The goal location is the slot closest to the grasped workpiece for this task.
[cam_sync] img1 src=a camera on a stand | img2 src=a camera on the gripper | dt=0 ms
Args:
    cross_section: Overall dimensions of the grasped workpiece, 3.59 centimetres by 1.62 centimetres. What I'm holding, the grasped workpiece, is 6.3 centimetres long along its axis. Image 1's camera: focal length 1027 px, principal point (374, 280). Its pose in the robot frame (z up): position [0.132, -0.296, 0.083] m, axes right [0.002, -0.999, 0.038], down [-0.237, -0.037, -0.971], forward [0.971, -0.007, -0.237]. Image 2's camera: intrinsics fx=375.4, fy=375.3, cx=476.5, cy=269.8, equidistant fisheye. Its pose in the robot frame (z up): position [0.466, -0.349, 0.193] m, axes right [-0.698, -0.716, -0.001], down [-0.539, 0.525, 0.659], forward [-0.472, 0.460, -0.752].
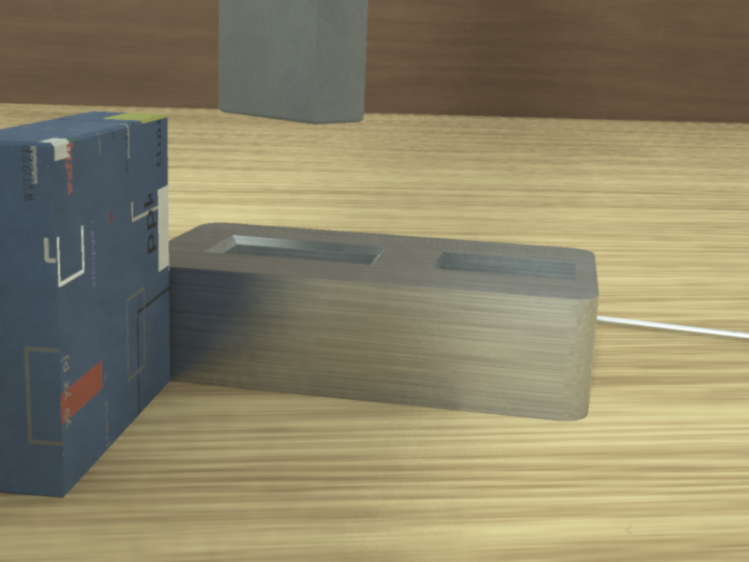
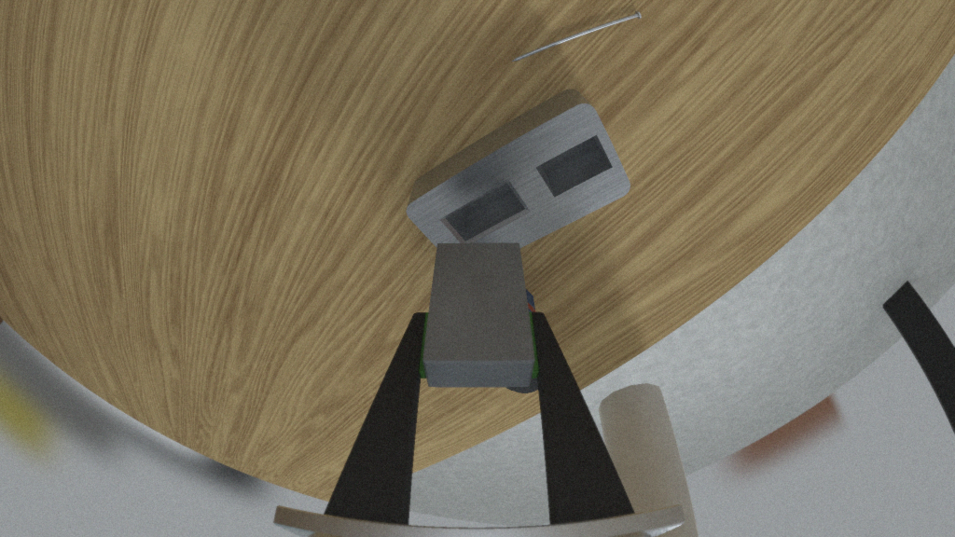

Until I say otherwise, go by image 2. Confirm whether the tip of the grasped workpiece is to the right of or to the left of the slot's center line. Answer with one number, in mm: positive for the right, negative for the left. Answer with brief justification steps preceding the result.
Tip at (478, 256), slot at (485, 215)
Gap along the axis ≈ 33.0 mm
Pushed straight in, it lands at (478, 216)
Its miss has a component of 6.8 px to the left
Scale that way ≈ 1.92 px/mm
Offset = 6.8 / 1.92 = 3.5 mm
Answer: -3.5

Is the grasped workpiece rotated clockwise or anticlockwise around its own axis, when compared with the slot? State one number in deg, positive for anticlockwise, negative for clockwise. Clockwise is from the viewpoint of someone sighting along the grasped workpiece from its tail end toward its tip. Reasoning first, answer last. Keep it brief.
Across its tip, its midline runs from (440, 256) to (516, 256)
Matched to the slot, that would run from (448, 272) to (511, 239)
So it's rolled about 33° clockwise
Answer: -33

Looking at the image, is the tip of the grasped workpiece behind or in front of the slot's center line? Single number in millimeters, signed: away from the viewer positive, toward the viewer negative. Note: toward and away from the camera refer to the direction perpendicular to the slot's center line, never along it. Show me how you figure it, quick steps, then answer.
Image 2: tip at (478, 256), slot at (485, 215)
Image 1: tip at (289, 117), slot at (298, 249)
Let g be the gap along the axis, d the offset away from image 2's camera, and s the offset to the right in image 2
s ≈ -3.5 mm
In image 2 it looks 18.3 mm out along the axis: 0.54 g + 0.84 d + 0.01 s = 18.3
In image 1 it looks 32.7 mm out along the axis: 0.98 g - 0.14 d - 0.15 s = 32.7
Solving: g = 32.9 mm, d = 0.7 mm
Answer: +0.7

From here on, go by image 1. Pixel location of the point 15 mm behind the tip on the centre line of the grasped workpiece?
(290, 55)

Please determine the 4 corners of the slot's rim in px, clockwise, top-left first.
(214, 250), (237, 236), (378, 247), (364, 262)

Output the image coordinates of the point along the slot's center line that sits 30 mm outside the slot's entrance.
(300, 130)

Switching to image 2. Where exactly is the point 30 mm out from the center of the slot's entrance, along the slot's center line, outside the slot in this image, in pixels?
(486, 251)

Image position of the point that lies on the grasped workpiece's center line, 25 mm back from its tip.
(478, 295)

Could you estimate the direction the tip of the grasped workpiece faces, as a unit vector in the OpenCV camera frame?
[0.00, -0.66, 0.75]

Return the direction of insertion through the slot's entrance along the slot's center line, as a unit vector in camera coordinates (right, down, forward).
[0.00, -0.66, 0.75]

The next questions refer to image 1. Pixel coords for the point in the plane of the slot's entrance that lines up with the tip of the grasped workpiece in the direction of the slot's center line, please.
(287, 247)
